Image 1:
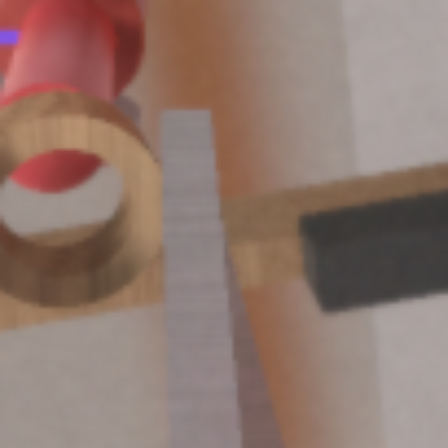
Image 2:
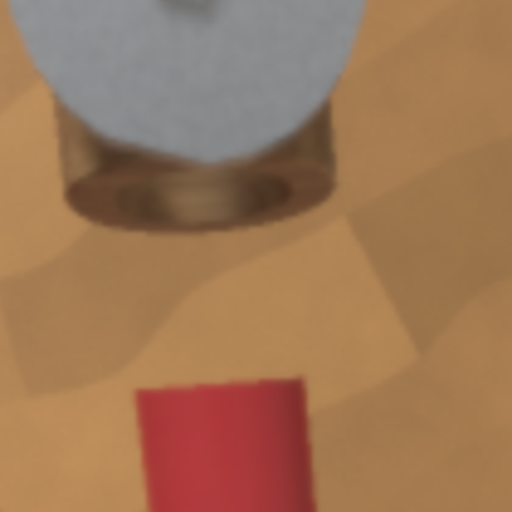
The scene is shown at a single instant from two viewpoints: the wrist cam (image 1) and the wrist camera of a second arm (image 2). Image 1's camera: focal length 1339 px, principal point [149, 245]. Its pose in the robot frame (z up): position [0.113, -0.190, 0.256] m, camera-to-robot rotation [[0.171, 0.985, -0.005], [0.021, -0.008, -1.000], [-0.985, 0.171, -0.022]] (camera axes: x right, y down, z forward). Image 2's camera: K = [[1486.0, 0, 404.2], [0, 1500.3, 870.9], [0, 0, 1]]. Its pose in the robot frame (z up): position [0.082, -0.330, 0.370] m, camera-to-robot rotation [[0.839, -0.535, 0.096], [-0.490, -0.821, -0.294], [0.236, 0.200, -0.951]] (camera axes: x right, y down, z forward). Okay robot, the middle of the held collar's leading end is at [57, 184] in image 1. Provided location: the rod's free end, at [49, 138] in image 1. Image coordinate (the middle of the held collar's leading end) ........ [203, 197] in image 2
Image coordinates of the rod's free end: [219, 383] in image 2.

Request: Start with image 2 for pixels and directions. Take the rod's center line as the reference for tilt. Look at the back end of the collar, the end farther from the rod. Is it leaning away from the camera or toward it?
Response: Away
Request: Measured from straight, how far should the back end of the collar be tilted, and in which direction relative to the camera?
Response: 9°, toward the camera
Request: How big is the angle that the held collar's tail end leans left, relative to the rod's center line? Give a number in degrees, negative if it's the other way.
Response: 0
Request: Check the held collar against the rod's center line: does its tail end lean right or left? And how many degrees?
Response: 0°
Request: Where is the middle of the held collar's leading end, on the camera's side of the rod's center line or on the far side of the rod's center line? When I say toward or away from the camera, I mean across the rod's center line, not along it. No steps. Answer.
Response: Far side
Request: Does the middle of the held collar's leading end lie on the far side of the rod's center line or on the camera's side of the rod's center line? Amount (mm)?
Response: 2 mm to the far side
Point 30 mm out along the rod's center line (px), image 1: [24, 266]
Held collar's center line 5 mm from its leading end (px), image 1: [62, 205]
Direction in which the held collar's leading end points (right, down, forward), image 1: [-0.15, -0.41, 0.90]
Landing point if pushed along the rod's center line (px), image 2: [222, 383]
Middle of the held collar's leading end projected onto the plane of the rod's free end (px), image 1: [64, 140]
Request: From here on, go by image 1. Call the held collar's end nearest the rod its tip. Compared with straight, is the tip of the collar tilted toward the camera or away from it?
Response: The tip is tilted 2° away from the camera.
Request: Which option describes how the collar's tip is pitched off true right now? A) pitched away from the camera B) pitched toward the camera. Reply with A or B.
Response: A
